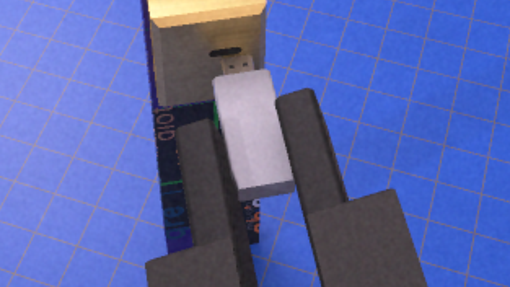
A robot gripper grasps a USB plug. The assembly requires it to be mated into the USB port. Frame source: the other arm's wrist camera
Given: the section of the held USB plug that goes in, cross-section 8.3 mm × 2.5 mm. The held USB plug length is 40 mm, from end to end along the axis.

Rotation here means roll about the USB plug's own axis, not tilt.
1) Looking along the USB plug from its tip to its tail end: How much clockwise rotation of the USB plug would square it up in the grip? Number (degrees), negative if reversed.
+14

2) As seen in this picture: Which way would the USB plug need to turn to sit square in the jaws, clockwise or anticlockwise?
anticlockwise

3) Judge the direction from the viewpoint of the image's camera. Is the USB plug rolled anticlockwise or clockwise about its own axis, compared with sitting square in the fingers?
clockwise
